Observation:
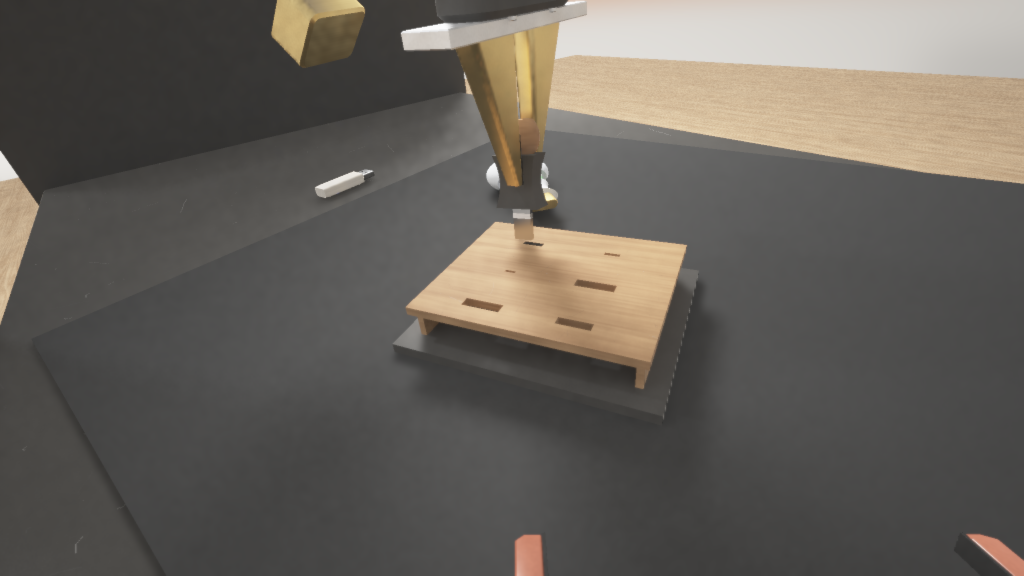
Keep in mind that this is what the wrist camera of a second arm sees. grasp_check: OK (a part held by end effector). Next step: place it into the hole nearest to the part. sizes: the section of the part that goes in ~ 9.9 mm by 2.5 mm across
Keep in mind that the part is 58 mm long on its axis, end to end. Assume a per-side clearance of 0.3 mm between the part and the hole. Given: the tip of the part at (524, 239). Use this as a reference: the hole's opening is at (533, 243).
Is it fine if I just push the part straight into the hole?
Not yet. Swing the part's back end 11° closer to the camera, pivoting on its bottom. Twist it 5° counterclockwise, as seen from its back end. Shift the part 0.45 cm right and 0.30 cm closer to the camera. Then push it straight in.

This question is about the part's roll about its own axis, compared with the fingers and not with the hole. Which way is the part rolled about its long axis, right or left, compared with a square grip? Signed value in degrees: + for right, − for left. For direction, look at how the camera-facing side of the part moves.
0

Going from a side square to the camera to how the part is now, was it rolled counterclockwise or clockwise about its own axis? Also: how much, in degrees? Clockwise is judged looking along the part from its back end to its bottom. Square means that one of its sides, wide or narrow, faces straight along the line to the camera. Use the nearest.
31° clockwise

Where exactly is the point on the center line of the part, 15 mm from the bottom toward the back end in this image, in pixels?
(522, 210)

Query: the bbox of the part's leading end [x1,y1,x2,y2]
[515, 237, 533, 240]

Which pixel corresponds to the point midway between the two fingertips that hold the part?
(523, 179)

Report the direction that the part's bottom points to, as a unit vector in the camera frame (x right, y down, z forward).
[0.08, 0.92, 0.38]

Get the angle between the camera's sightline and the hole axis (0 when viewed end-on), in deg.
62

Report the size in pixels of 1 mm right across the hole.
2.0

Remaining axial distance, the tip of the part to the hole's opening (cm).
0.17 cm

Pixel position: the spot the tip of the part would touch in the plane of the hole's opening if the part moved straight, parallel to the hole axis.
(524, 241)

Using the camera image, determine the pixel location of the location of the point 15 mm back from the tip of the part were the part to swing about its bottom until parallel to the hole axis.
(522, 212)

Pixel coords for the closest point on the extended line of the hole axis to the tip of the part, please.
(533, 240)
